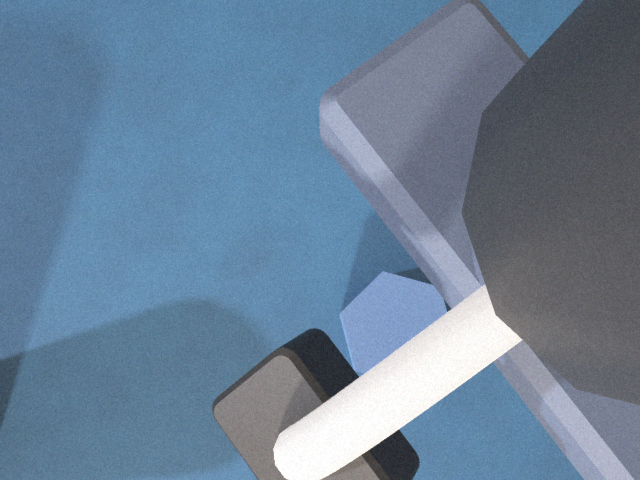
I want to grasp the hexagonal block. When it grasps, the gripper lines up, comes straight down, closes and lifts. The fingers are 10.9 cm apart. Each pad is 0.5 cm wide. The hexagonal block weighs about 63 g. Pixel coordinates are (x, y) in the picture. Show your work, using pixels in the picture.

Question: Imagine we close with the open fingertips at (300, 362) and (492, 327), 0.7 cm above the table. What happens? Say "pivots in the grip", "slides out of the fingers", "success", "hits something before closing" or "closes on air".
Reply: Way in: clear.
The fingers overlap it by 2.0 cm from their tips.
Width at the pads: 5.4 cm
Once gripped, the pads press on it head-on.
Weight: about 63 g
Center of mass: (395, 329), 0.9 cm horizontally from the middle of where it's gripped
The pads can hold that.
Answer: success
